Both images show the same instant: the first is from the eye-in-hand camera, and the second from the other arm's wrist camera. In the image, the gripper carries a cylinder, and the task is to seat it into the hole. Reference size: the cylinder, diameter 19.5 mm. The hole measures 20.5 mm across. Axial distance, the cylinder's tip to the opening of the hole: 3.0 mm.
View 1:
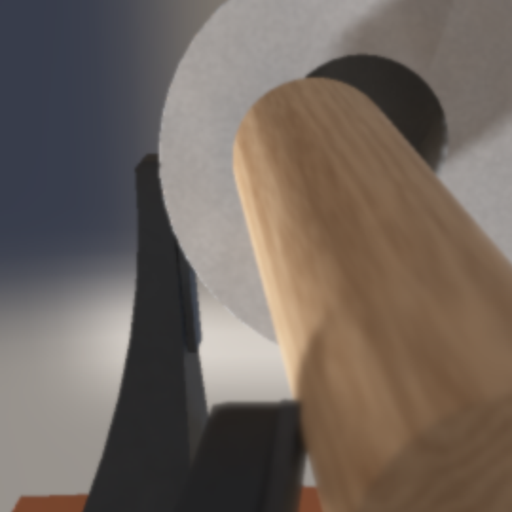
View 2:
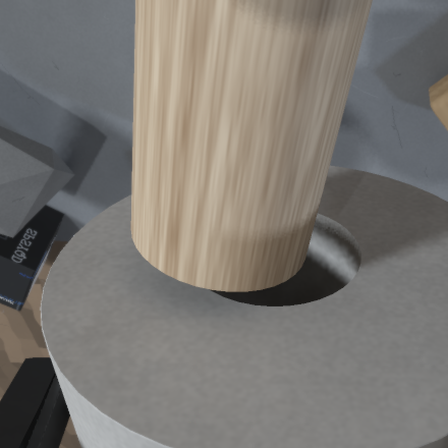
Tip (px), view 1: (315, 160)
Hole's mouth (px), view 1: (365, 139)
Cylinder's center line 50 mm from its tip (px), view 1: (393, 307)
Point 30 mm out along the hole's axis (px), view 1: (361, 208)
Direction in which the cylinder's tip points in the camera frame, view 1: [-0.28, -0.41, 0.87]
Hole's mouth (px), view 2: (274, 251)
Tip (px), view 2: (221, 235)
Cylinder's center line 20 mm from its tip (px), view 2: (247, 49)
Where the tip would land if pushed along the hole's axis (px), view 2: (222, 258)
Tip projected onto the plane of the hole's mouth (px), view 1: (317, 154)
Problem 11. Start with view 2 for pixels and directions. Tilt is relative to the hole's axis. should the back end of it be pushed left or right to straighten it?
left
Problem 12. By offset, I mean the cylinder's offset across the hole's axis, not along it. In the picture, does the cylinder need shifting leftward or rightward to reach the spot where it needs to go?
It needs shifting rightward.
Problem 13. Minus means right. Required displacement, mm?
-6.0 mm
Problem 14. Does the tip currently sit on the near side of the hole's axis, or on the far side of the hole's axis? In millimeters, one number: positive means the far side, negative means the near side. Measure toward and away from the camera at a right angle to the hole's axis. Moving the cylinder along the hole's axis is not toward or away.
-1.3
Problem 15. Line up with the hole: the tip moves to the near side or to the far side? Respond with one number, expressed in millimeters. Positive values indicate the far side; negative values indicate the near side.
1.3
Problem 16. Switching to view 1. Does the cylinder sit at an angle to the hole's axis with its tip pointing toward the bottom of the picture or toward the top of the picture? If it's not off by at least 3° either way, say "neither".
neither
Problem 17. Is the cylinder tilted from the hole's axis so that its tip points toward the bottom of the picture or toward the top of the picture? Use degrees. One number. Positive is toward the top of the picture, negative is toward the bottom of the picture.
1
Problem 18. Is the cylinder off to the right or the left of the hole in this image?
The left
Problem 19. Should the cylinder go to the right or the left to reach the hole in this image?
The right
